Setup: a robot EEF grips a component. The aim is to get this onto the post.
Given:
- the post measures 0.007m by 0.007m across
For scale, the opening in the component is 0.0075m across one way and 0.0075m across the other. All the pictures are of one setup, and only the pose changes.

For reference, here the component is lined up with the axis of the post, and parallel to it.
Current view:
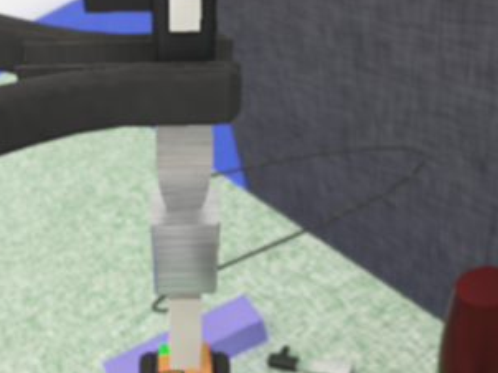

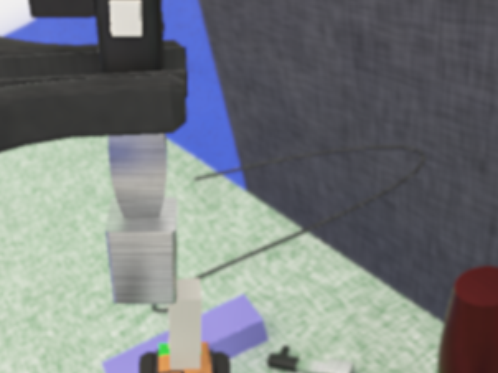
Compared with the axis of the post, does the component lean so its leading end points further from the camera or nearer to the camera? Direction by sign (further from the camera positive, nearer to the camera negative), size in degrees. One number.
-3
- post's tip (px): (184, 288)
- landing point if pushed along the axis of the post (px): (147, 295)

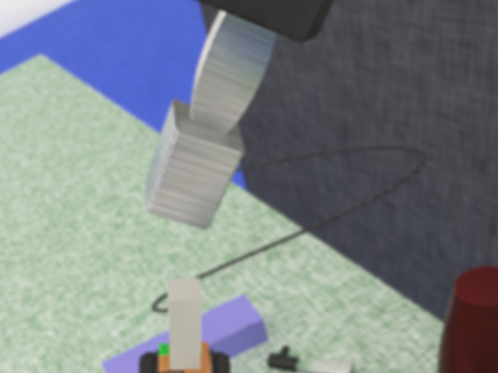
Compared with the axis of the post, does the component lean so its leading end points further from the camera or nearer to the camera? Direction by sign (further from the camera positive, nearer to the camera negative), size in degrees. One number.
-2
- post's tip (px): (184, 288)
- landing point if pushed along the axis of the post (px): (177, 277)

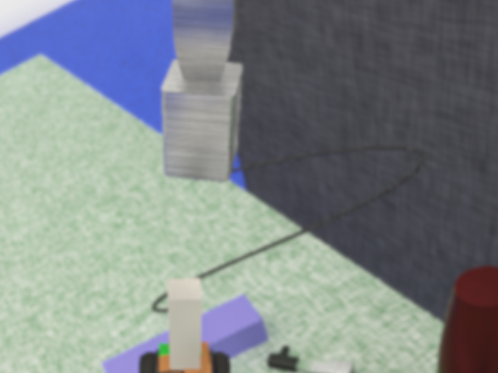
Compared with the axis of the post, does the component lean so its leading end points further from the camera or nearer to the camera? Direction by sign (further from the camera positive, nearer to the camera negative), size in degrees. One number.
3
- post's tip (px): (184, 288)
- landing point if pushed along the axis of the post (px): (199, 256)

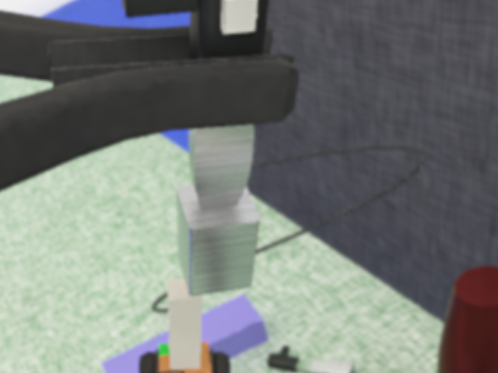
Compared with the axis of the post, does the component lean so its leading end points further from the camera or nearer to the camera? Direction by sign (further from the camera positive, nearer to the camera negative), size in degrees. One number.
6
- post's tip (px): (184, 288)
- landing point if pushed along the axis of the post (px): (212, 295)

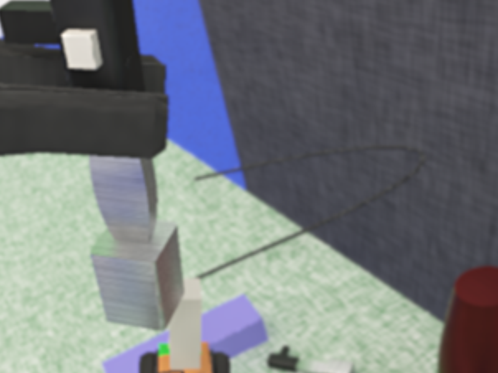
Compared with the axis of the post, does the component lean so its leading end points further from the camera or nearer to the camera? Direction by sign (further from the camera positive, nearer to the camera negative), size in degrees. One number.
0
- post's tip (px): (184, 288)
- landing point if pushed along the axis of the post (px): (146, 312)

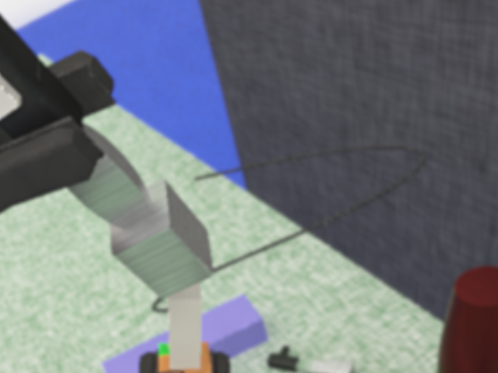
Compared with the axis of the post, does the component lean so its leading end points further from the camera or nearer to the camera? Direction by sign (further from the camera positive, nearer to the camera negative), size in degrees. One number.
16
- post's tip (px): (184, 288)
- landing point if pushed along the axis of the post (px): (184, 288)
